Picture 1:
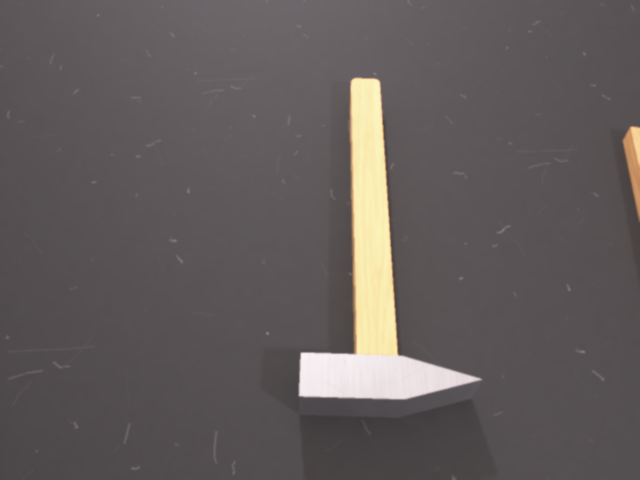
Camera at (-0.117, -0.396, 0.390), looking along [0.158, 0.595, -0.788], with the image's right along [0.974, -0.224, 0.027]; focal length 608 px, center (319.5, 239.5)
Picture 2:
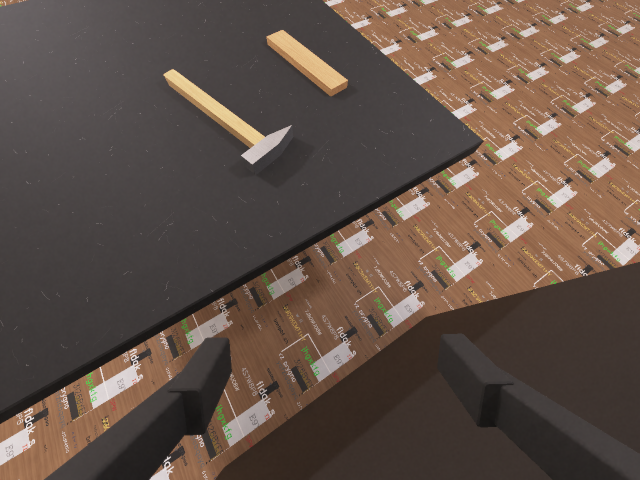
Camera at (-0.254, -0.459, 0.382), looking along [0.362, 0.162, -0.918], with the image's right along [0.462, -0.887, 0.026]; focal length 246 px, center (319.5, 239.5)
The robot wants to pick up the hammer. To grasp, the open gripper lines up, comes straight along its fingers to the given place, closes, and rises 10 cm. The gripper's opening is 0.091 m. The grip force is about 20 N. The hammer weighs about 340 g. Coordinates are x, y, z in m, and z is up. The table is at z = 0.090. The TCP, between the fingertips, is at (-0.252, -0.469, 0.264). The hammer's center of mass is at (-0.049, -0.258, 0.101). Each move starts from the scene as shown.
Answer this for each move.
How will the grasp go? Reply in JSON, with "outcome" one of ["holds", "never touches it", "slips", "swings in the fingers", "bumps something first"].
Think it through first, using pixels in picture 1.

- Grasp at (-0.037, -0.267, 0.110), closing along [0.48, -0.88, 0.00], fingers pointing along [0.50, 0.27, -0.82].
Open fingertips: (339, 298) and (468, 422)
Their height above the table: 0.020 m
Way in: clear.
The fingers overlap it by 0.009 m from their tips.
They meet a corner or a slope.
That's too steep for friction to hold.
Answer: {"outcome": "slips"}

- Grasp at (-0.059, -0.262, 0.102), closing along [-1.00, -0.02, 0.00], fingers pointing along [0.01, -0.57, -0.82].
Open fingertips: (269, 380) and (437, 344)
Their height above the table: 0.012 m
Way in: clear.
The fingers overlap it by 0.012 m from their tips.
Width at the pads: 0.055 m
Once gripped, the pads press on it about 15° from head-on.
Weight: about 340 g
Center of mass: (370, 353)
The pads can hold that.
Answer: {"outcome": "holds"}

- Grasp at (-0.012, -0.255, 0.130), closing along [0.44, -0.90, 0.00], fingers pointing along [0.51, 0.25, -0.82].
Open fingertips: (383, 250) and (515, 372)
Their height above the table: 0.040 m
Way in: clear.
Between the pads: nothing. They close 0.022 m to the side of it.
Answer: {"outcome": "never touches it"}

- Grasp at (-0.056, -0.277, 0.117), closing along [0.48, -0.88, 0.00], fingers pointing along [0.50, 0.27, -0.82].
Open fingertips: (311, 313) and (442, 445)
Their height above the table: 0.027 m
Way in: clear.
The fingers overlap it by 0.001 m from their tips.
They meet a corner or a slope.
That's too steep for friction to hold.
Answer: {"outcome": "slips"}

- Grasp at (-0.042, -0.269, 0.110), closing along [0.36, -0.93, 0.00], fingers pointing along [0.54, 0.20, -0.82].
Open fingertips: (340, 296) and (451, 434)
Their height above the table: 0.020 m
Way in: clear.
The fingers overlap it by 0.009 m from their tips.
They meet a corner or a slope.
That's too steep for friction to hold.
Answer: {"outcome": "slips"}

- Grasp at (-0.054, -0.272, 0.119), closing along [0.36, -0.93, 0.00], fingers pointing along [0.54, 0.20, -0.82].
Open fingertips: (320, 296) and (432, 439)
Their height above the table: 0.029 m
Way in: clear.
Between the pads: nothing. They close 0.002 m short of it.
Answer: {"outcome": "never touches it"}
